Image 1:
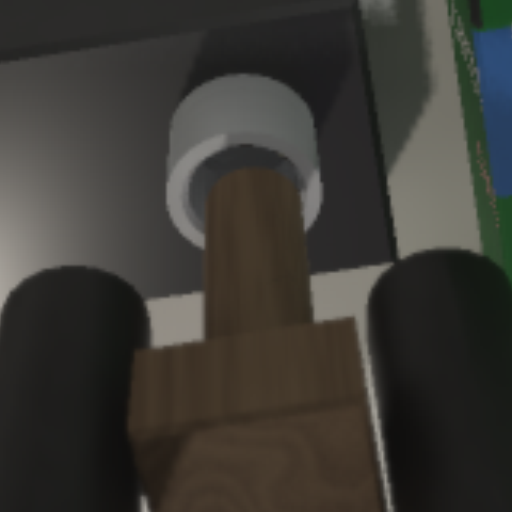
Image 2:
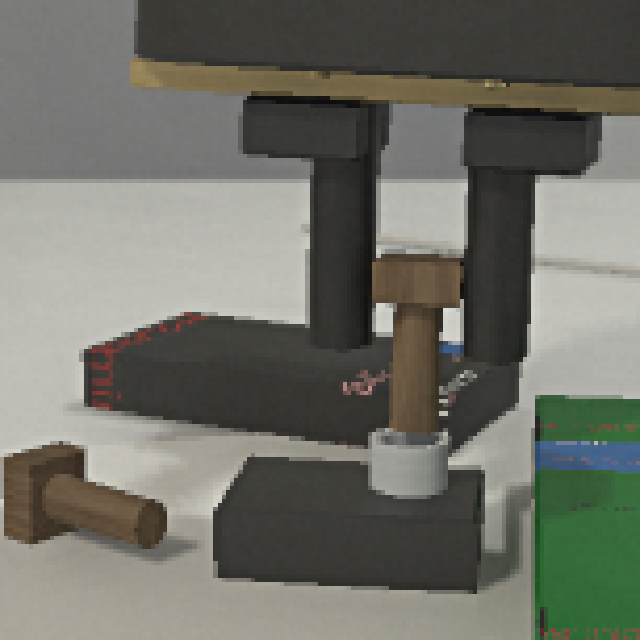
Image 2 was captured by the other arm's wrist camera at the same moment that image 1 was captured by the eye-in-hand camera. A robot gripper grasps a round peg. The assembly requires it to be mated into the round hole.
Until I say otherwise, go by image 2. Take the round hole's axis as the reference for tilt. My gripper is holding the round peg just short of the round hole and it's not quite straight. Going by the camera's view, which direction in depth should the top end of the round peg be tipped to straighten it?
Toward the camera
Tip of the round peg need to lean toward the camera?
No
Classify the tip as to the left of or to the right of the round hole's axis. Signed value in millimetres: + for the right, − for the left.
0.9
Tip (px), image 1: (253, 208)
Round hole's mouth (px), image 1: (244, 196)
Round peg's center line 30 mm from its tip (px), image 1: (264, 456)
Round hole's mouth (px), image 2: (409, 437)
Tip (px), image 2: (414, 428)
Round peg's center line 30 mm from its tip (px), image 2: (420, 281)
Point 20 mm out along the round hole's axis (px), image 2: (411, 341)
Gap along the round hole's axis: 2.0 mm
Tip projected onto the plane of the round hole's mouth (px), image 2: (413, 438)
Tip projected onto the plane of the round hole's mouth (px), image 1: (253, 195)
